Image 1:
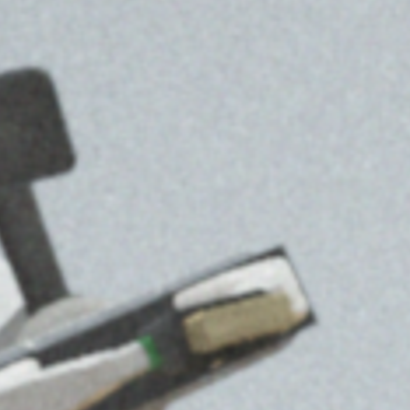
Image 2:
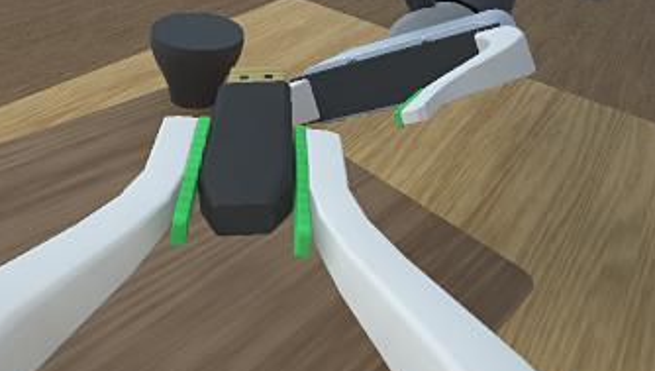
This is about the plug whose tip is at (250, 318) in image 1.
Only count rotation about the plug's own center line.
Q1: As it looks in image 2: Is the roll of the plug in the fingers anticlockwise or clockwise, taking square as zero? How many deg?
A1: 9° anticlockwise
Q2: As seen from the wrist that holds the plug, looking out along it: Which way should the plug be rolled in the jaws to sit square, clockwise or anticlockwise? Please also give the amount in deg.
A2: 9° clockwise
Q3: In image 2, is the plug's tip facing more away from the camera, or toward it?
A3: away
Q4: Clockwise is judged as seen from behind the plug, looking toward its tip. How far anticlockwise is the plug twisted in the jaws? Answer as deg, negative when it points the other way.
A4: 9
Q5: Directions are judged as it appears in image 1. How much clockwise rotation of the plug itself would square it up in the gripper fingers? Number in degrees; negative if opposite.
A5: -9
